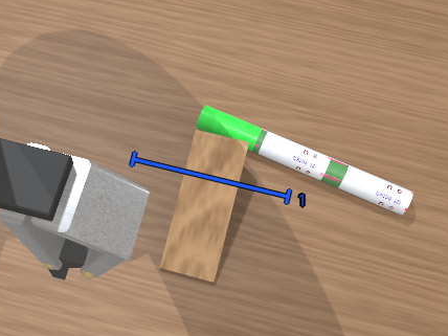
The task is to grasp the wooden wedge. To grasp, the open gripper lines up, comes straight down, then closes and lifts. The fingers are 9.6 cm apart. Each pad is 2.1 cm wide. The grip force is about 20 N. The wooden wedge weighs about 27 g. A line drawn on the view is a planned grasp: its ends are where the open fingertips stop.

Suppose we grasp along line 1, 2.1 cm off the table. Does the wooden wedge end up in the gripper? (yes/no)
yes
